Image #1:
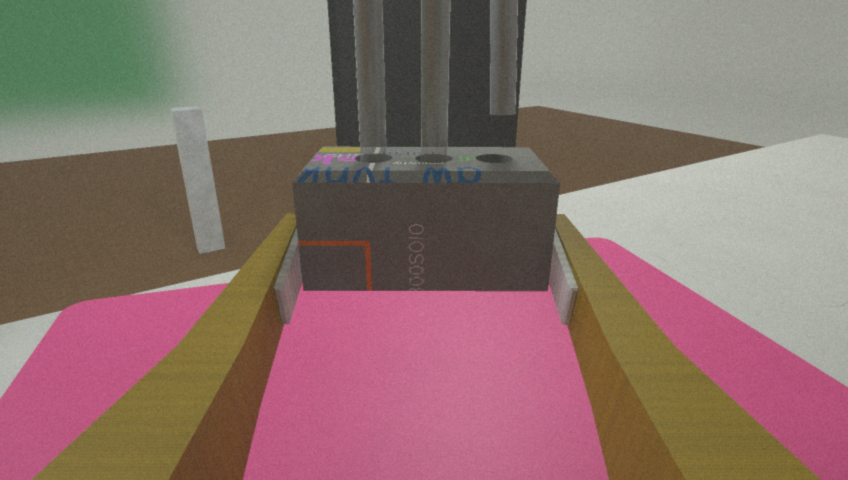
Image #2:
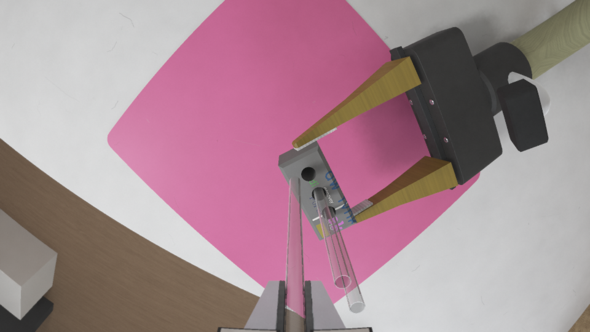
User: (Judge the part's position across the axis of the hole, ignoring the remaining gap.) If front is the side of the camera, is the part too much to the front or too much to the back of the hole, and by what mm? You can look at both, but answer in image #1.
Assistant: Too much to the back, 9.6 mm.
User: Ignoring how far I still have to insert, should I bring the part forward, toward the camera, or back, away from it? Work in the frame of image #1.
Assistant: I should bring it forward.
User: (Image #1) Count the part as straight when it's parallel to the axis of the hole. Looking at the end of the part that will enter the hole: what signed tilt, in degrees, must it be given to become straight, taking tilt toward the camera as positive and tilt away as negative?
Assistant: -2.5°
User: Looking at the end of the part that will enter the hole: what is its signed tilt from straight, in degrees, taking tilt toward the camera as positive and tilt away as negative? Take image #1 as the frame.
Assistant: 2.5°
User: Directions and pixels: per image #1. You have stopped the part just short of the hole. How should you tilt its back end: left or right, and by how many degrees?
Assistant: Right, 2.9°
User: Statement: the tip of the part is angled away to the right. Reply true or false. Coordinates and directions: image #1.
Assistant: true
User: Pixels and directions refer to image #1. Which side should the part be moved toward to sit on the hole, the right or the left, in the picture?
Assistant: left
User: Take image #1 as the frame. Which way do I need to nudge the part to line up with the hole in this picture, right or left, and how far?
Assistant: Left, 1.5 mm
